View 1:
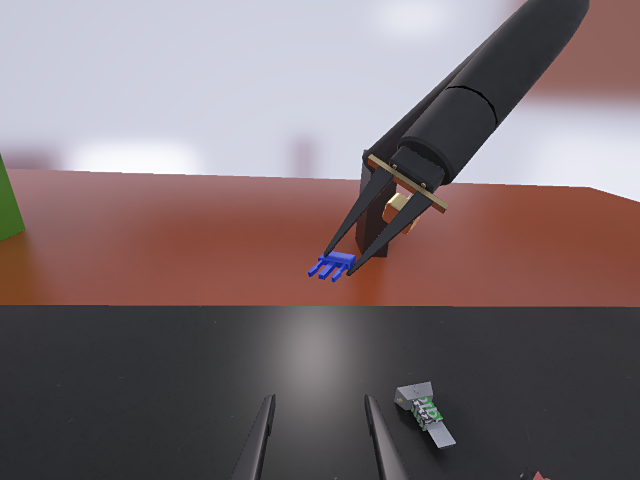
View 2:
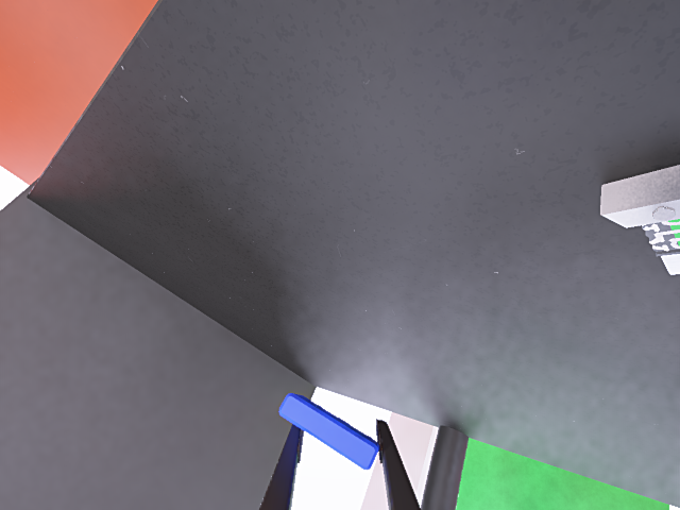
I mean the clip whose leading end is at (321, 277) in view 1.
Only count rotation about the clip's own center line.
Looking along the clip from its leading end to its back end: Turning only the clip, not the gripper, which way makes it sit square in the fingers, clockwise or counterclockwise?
clockwise
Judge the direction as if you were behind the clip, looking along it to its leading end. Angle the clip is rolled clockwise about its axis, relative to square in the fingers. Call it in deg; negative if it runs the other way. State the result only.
+29
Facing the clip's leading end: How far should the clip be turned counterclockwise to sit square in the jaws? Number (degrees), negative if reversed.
-29
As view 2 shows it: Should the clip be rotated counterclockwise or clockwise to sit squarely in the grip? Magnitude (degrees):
29° counterclockwise
